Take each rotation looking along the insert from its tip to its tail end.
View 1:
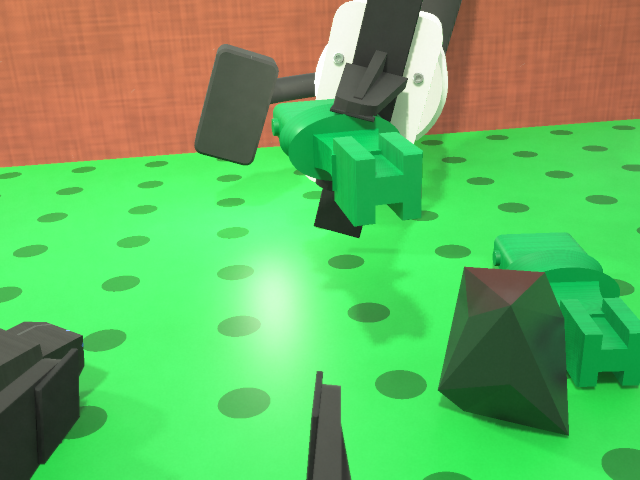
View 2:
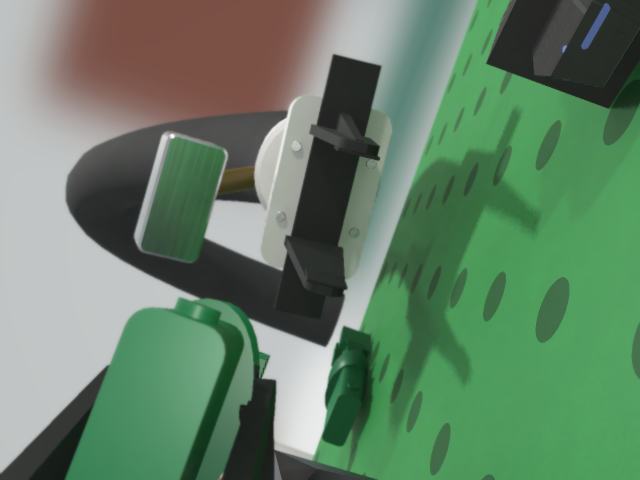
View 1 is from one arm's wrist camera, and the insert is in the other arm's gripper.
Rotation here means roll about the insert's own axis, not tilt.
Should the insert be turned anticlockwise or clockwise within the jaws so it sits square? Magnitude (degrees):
15° clockwise
